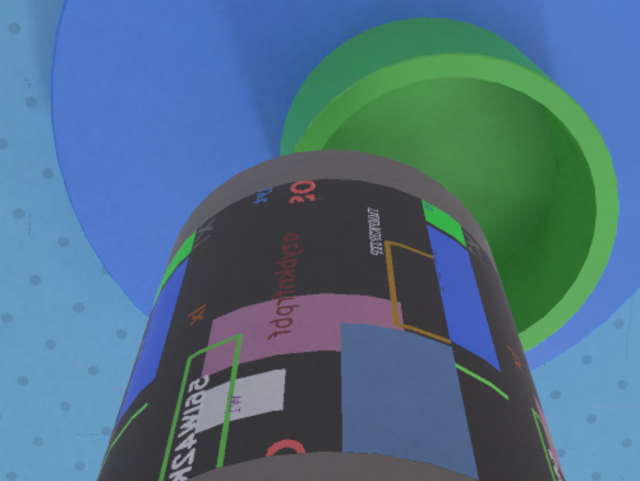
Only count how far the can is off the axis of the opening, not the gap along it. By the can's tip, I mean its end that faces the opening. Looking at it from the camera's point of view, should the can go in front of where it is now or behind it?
behind

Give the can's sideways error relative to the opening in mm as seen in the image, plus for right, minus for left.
-26.7 mm

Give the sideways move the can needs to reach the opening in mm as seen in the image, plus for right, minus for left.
+26.7 mm

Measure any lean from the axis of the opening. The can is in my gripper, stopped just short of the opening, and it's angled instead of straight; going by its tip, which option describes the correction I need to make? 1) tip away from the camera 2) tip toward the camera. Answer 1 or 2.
1

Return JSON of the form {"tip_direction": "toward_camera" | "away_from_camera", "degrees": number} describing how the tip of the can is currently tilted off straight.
{"tip_direction": "toward_camera", "degrees": 6}

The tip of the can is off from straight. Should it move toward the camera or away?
away

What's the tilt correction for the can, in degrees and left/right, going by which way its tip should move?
4° left
